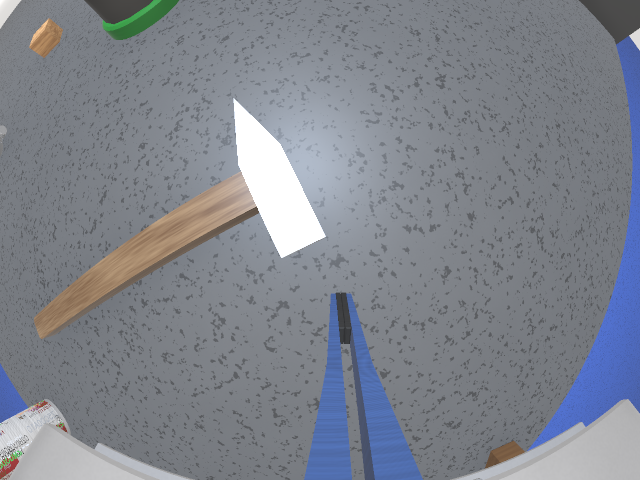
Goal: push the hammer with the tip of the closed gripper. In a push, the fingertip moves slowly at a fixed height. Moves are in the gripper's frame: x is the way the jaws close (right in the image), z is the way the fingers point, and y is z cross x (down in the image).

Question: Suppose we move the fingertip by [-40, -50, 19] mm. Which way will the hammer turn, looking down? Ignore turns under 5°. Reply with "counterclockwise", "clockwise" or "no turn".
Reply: counterclockwise

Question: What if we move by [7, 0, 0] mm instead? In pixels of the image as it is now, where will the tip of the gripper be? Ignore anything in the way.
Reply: [354, 300]

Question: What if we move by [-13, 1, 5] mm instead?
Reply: [313, 296]

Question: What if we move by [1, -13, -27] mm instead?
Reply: [347, 310]

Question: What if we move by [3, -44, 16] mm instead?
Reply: [347, 204]
